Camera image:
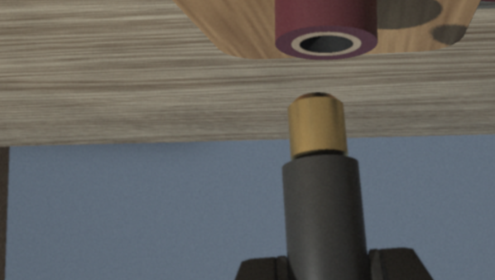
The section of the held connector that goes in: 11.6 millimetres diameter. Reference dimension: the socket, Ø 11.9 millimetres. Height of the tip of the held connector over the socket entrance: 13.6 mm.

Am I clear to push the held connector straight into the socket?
No. Swing the held connector's tail end 4° left and 9° away from the camera, pivoting on its tip. Move the held connector 0.3 cm right and 0.6 cm away from the camera. Then push it straight in.
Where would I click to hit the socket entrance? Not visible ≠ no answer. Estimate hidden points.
[326, 44]
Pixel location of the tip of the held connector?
[314, 99]
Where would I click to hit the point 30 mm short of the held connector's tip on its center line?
[326, 246]
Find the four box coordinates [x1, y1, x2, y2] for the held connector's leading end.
[295, 92, 334, 107]
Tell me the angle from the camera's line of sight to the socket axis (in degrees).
71°
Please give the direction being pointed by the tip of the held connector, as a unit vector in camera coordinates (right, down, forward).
[-0.08, -0.97, 0.24]
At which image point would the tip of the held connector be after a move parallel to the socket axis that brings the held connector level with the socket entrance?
[313, 35]
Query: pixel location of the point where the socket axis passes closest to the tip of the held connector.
[327, 105]
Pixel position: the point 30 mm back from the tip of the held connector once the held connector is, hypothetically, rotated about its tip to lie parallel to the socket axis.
[317, 247]
